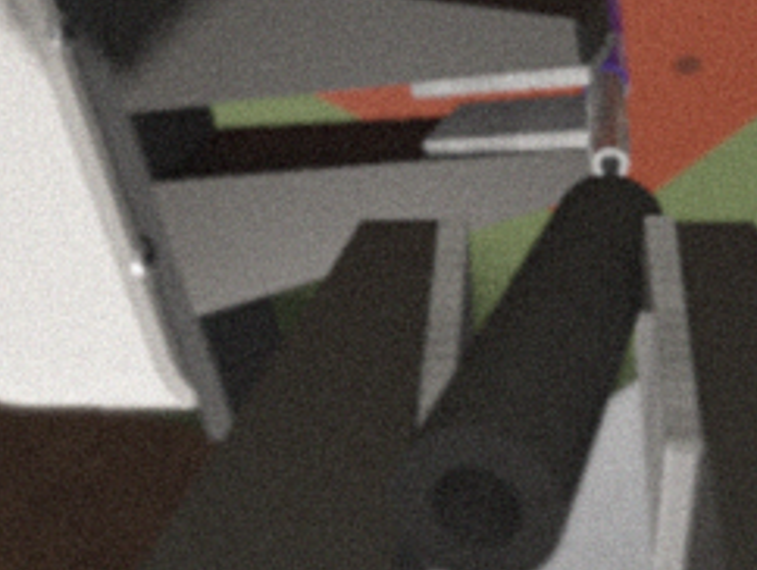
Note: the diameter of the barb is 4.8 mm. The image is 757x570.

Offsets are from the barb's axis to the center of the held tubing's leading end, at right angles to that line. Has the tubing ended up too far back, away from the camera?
No
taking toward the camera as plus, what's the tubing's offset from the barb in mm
+3.7 mm
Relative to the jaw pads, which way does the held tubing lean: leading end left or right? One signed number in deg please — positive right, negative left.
+12
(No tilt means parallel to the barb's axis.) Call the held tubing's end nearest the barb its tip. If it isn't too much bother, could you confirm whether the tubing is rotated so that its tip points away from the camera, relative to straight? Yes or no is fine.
Yes
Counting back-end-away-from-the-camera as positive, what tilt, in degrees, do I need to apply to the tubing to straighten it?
6 degrees
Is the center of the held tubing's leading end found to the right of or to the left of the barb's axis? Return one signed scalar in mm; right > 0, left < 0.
-0.3
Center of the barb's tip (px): (610, 164)
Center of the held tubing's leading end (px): (610, 226)
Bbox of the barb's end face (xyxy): [592, 148, 627, 181]
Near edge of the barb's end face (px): (609, 148)
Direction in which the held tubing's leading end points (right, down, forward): [0.24, -0.37, 0.90]
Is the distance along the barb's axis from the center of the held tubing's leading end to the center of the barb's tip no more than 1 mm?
No
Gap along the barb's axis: 23.2 mm
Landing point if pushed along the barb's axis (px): (605, 132)
